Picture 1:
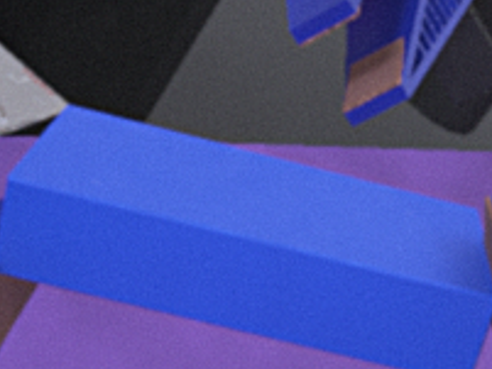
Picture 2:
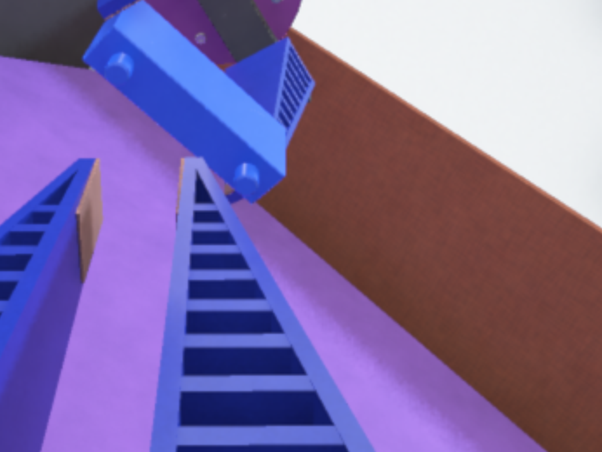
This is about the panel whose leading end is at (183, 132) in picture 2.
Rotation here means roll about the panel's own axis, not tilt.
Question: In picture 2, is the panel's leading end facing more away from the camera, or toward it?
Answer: toward

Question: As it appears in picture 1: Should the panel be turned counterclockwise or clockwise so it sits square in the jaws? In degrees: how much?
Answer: 16° counterclockwise

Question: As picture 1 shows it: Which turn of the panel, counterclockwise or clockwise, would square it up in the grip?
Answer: counterclockwise

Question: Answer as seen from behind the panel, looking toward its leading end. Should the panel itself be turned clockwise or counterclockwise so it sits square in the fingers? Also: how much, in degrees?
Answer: 16° counterclockwise

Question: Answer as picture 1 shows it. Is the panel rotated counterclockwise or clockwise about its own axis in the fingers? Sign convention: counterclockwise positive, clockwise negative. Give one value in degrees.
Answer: -16
